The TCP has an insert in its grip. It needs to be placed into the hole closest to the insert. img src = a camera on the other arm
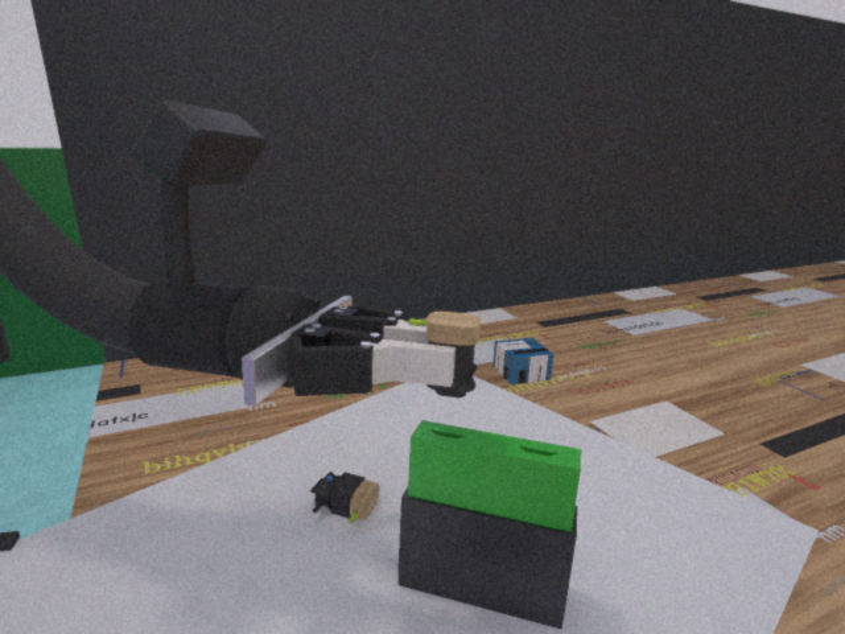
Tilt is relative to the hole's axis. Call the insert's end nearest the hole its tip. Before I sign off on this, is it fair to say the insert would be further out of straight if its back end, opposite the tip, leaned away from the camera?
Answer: No
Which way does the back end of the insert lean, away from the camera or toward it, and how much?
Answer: Toward the camera, 6 degrees.
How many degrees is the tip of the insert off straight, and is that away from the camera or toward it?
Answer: 6°, away from the camera
